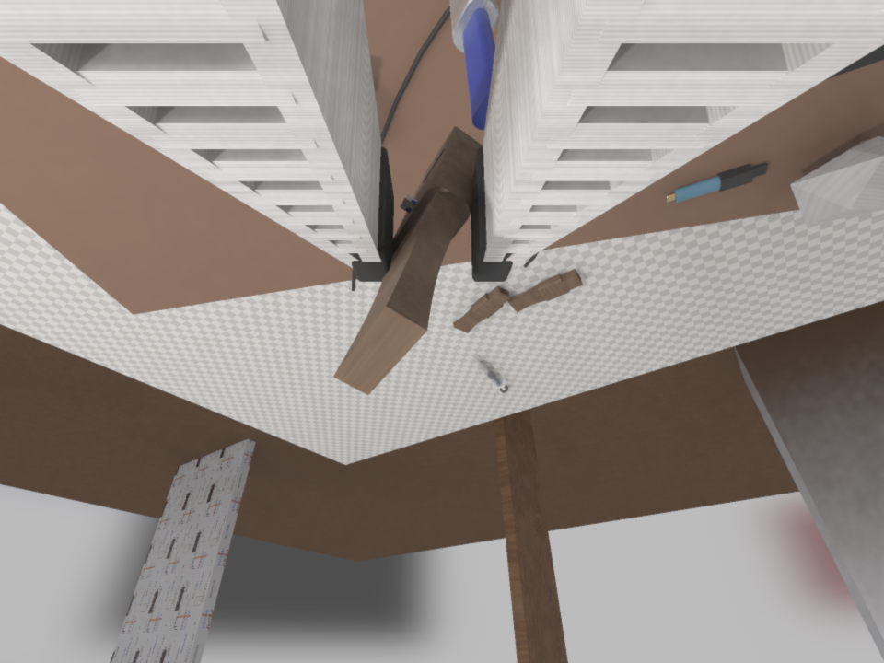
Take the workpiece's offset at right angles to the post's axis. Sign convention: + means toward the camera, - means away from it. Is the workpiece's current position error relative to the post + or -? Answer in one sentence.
The error is -.

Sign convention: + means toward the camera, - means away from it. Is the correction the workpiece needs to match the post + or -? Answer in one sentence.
The correction is +.

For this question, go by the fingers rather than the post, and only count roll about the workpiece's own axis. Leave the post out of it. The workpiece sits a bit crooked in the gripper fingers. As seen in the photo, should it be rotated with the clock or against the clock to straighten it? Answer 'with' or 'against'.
against

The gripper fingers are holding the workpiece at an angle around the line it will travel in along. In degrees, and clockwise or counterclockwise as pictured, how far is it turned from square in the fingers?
31 degrees, clockwise

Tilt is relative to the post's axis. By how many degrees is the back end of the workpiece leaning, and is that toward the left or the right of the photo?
10°, toward the left.

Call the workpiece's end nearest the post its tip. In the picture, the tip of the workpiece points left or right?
right

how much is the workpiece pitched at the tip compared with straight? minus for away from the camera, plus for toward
-11°

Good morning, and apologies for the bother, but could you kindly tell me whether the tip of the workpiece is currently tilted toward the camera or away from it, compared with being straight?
Away

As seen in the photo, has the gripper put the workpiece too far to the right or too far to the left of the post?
It has put it too far to the left.

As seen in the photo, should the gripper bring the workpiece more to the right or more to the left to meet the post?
It should bring it more to the right.
